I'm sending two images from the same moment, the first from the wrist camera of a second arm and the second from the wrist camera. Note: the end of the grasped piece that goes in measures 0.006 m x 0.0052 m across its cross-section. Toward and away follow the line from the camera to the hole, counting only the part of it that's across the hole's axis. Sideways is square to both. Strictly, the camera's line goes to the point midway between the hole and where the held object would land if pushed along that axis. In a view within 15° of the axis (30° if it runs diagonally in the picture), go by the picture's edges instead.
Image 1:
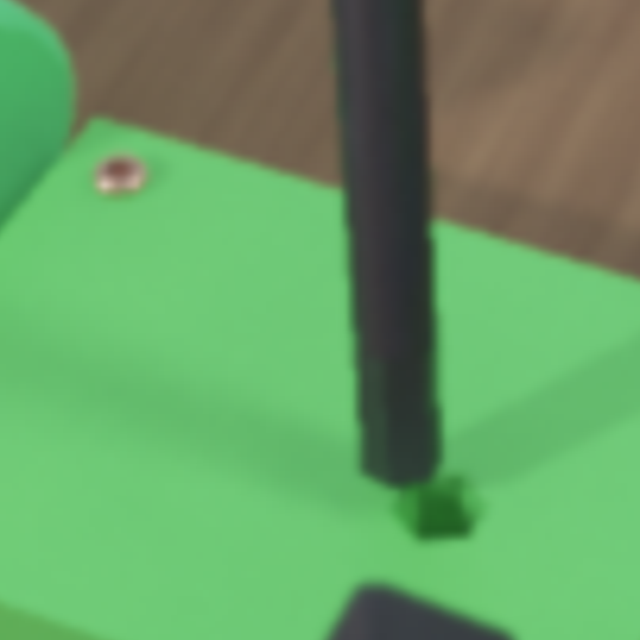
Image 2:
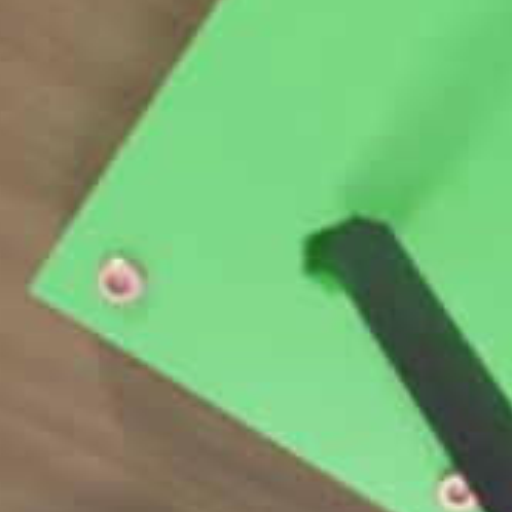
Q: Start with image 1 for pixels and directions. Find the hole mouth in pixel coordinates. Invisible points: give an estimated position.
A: (440, 506)

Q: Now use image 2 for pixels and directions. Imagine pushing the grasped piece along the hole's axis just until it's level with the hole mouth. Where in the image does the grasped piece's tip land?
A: (360, 235)

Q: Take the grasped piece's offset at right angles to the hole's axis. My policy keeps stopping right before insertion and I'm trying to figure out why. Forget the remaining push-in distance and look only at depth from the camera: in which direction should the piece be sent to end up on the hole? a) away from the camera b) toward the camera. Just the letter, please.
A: a

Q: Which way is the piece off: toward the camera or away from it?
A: Toward the camera, 2.7 mm.

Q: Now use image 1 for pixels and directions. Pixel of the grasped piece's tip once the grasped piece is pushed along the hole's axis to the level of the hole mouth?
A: (404, 490)

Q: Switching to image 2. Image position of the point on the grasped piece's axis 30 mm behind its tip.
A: (471, 416)

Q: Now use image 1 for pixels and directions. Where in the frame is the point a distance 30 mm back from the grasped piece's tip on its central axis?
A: (380, 60)

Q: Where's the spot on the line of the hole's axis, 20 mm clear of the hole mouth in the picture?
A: (426, 307)

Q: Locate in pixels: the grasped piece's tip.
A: (402, 472)

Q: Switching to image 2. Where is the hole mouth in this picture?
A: (337, 260)

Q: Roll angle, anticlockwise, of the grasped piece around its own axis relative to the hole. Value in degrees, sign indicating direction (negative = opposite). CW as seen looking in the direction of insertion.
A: 10

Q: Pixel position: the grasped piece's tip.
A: (357, 244)

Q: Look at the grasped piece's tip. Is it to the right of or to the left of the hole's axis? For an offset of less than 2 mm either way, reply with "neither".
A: neither

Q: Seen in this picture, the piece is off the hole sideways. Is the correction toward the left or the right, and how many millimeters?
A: Toward the left, 1.2 mm

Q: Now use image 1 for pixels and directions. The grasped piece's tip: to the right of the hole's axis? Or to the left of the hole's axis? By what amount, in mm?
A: Left, 2.4 mm
